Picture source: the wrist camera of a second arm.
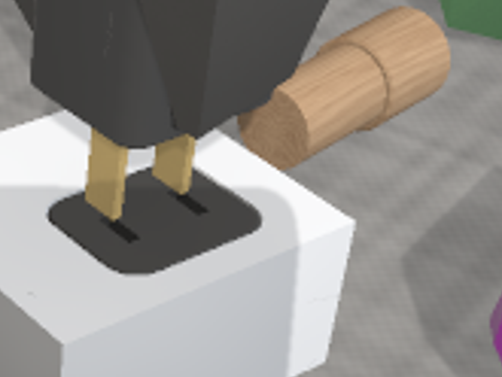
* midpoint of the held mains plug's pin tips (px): (136, 197)
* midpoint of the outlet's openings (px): (153, 214)
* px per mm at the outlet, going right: 7.0
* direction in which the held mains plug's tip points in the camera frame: [-0.03, 0.78, 0.62]
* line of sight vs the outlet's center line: 56°
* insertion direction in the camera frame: [-0.02, 0.78, 0.63]
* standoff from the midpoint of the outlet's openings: 1.4 mm
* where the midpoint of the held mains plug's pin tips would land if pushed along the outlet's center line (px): (135, 205)
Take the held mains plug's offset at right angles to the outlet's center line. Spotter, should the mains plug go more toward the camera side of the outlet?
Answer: Yes
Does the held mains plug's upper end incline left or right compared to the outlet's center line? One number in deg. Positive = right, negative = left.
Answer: 1
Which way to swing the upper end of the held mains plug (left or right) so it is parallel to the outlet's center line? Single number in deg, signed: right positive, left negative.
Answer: -1
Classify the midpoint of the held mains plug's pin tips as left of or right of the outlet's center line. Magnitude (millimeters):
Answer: left, 2.7 mm
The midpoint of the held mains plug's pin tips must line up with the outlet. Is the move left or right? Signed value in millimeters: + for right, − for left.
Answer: 2.7
